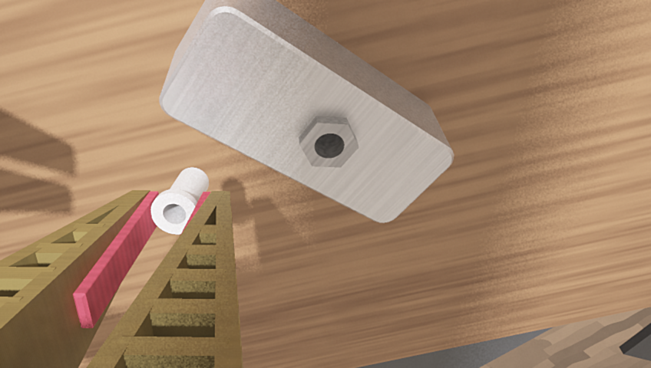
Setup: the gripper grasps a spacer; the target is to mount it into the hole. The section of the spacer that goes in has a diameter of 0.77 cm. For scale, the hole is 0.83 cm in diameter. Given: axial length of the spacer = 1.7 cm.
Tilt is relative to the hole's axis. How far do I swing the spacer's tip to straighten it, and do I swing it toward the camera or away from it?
13.0°, toward the camera
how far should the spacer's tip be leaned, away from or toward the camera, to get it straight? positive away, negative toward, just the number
-13.0°
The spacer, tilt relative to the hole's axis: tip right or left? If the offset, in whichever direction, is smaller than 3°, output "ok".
Right
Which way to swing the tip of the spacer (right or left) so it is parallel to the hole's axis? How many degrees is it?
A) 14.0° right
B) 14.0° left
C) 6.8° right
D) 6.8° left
D
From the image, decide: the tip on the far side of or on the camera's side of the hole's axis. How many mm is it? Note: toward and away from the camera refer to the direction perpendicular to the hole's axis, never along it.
Far side, 4.8 mm
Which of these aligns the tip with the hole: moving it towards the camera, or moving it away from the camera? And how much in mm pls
Towards, 4.8 mm
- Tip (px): (193, 181)
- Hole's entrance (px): (329, 146)
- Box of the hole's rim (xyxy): [314, 133, 344, 158]
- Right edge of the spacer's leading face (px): (208, 182)
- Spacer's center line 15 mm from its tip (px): (177, 209)
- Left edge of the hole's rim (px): (314, 145)
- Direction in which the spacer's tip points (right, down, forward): [0.00, -0.42, 0.91]
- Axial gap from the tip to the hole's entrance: 10.1 mm
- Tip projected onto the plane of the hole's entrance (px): (198, 158)
